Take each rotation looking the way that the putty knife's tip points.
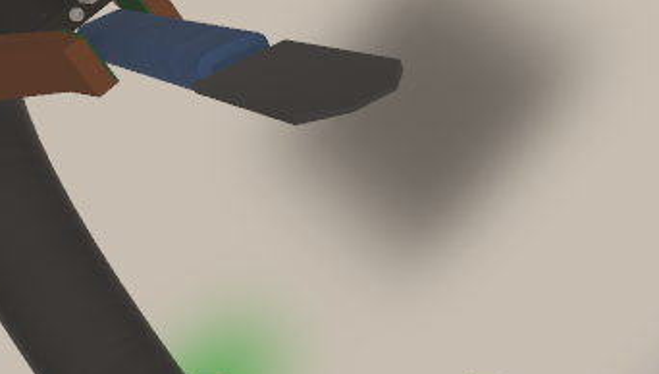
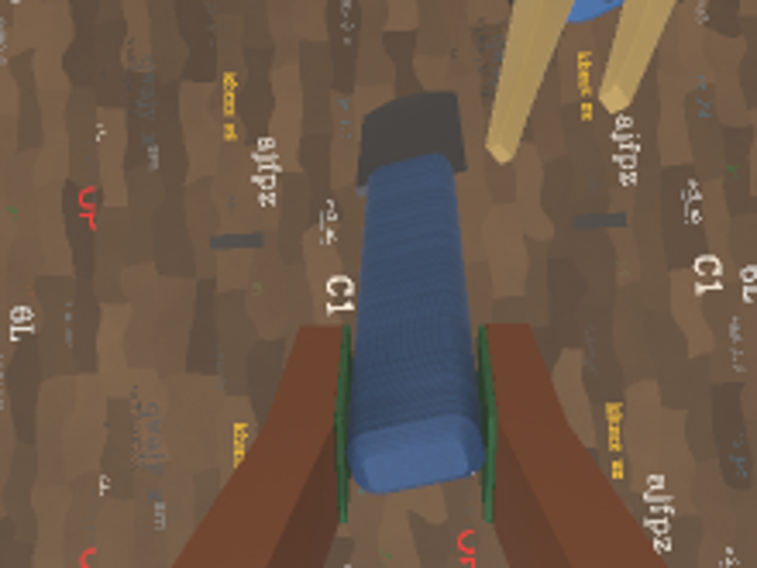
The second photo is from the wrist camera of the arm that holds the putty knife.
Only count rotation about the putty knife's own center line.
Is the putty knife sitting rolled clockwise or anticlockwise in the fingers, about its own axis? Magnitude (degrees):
14° anticlockwise
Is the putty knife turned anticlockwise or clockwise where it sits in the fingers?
Anticlockwise
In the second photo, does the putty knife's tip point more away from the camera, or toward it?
Away
